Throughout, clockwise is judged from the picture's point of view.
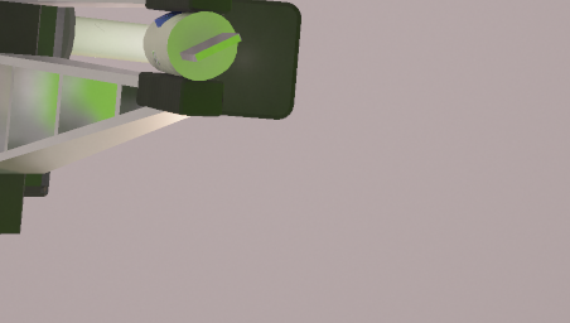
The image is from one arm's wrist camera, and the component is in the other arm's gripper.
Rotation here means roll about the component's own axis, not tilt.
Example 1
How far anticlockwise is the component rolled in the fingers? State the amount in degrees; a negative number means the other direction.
29.4
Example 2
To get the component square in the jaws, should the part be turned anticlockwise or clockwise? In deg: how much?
Clockwise, 29.4°
